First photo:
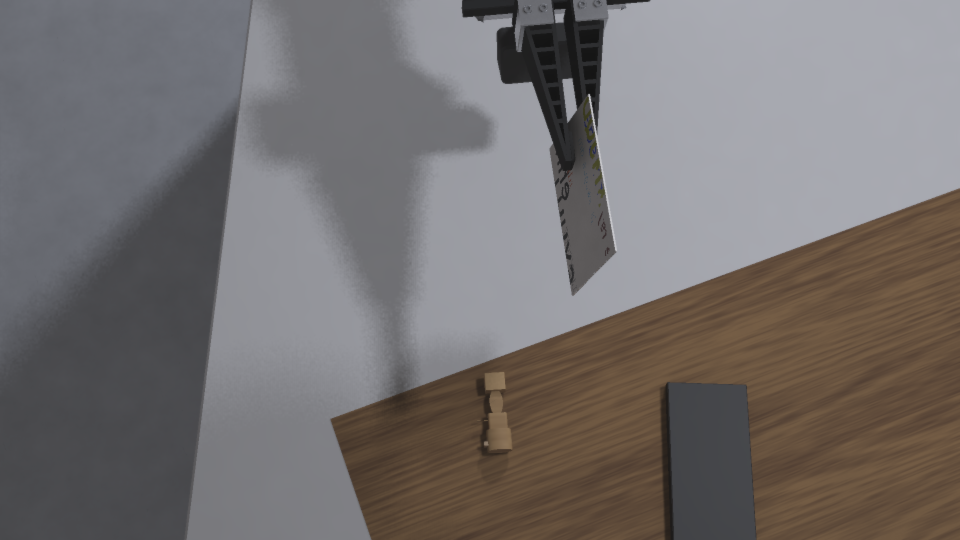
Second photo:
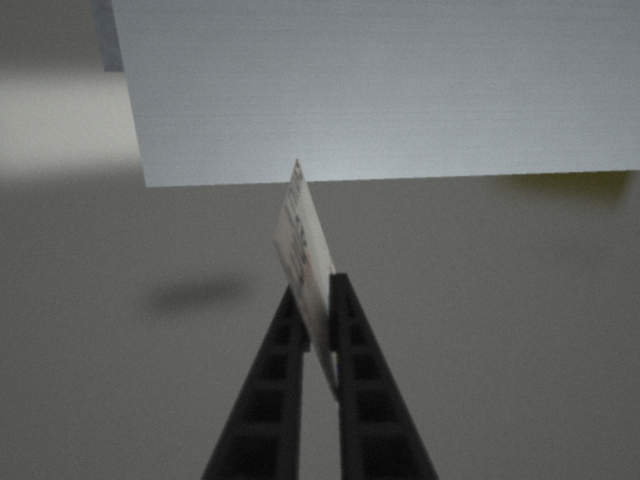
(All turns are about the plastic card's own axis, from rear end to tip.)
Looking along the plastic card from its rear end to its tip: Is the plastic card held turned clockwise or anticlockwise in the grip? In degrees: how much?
Anticlockwise, 17°
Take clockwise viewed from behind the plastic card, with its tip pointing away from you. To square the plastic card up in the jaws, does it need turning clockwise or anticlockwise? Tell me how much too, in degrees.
Clockwise, 17°
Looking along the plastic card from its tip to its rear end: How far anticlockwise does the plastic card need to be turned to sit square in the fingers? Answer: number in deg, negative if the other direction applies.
17
